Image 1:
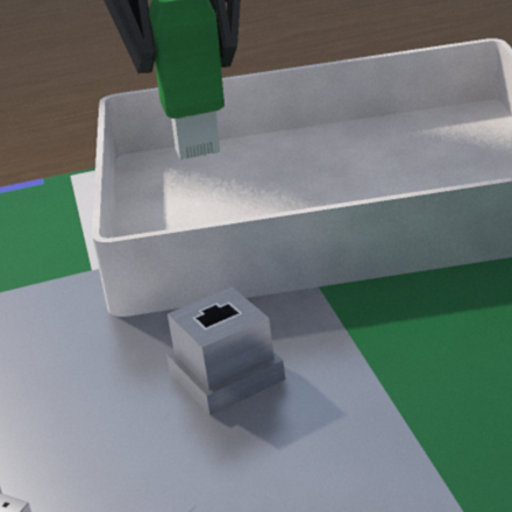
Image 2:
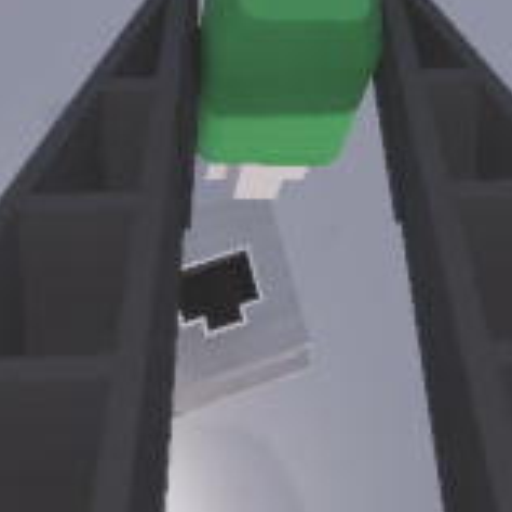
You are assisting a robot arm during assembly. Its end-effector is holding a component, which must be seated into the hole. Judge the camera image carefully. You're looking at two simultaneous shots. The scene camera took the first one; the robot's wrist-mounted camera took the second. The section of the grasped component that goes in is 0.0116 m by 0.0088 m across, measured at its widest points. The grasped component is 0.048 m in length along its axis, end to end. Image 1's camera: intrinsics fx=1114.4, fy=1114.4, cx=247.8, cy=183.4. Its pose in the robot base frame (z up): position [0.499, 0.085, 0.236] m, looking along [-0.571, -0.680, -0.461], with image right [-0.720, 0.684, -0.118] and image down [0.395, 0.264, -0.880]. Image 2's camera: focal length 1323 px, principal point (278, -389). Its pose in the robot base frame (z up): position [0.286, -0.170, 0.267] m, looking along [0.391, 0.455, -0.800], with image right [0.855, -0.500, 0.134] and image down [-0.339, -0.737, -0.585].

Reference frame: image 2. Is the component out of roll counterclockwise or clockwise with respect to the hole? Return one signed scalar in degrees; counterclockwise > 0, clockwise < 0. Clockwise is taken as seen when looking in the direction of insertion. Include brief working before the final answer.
Across its tip, its midline runs from (205, 151) to (301, 152)
Matched to the hole, that would run from (207, 165) to (298, 138)
So it's rolled about 16° clockwise
So: -16

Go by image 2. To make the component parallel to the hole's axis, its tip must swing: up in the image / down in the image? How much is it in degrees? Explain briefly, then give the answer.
Tip at (253, 151)
30 mm back along its center line: (281, 49)
If it were straight, that would be at (288, 75)
The difference has a component of 26.0 px up in the image
At about 9.79 px/mm, that's 26.0 / 9.79 = 2.7 mm
Its rear end leans asin(2.7 / 30) = 5° that way, so its tip points down in the image
So: 5° up

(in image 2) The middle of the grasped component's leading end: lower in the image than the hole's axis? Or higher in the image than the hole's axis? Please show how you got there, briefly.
Tip at (253, 151), hole at (215, 285)
Gap along the axis ≈ 59.6 mm
Pushed straight in, it lands at (208, 251)
Its miss has a component of 34.1 px up in the image
Scale that way ≈ 7.08 px/mm
Offset = 34.1 / 7.08 = 4.8 mm
So: higher

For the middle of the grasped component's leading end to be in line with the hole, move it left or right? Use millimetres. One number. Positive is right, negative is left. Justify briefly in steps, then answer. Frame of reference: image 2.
Tip at (253, 151), hole at (215, 285)
Gap along the axis ≈ 59.6 mm
Pushed straight in, it lands at (208, 251)
Its miss has a component of 7.9 px left
Scale that way ≈ 6.39 px/mm
Offset = 7.9 / 6.39 = 1.2 mm
So: 1.2
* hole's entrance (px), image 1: (217, 315)
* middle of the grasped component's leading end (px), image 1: (197, 150)
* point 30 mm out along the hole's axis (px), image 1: (204, 233)
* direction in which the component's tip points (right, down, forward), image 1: [0.08, 0.84, 0.53]
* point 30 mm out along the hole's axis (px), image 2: (236, 246)
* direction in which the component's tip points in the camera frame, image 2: [-0.11, 0.66, 0.75]
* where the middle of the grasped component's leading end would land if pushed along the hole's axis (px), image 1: (224, 323)

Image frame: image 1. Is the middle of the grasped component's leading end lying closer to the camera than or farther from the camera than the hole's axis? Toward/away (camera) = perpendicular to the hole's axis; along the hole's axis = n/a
closer

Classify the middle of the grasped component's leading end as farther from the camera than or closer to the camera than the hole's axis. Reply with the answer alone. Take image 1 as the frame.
closer
